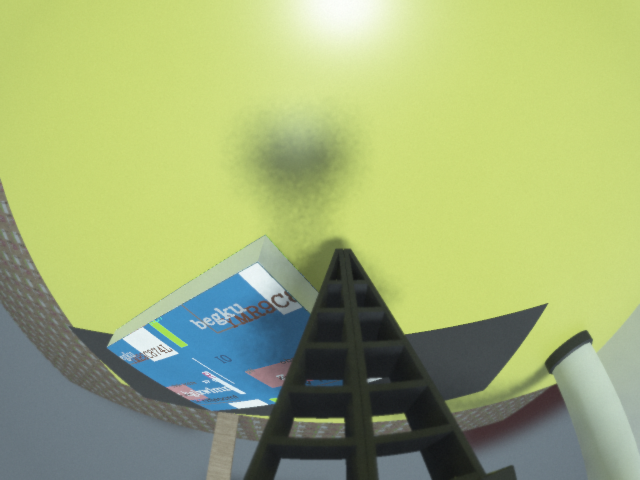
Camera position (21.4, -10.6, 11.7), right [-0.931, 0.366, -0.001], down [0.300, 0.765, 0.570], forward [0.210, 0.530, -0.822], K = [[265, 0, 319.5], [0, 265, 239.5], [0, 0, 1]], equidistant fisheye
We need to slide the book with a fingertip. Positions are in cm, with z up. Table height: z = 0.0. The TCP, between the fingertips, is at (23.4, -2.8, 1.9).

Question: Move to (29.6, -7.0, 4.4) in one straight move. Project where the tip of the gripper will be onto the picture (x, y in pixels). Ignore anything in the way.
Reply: (168, 266)

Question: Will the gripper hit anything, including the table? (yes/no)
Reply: no

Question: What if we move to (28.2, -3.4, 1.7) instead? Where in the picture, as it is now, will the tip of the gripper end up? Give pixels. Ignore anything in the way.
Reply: (250, 276)
